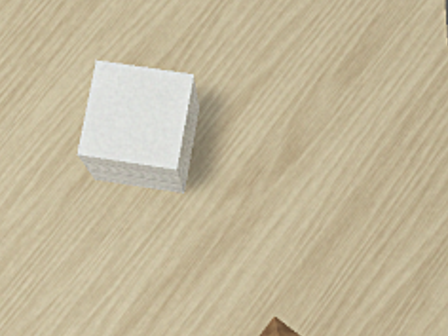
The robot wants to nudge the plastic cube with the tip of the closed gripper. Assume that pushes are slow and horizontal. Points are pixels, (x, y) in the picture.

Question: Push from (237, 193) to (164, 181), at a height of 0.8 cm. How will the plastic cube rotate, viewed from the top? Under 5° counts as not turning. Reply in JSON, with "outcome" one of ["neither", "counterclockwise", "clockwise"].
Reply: {"outcome": "clockwise"}

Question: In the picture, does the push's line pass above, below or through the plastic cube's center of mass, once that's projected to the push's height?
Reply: Below it

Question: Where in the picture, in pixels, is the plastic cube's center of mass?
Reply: (142, 129)

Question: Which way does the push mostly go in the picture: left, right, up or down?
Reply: left
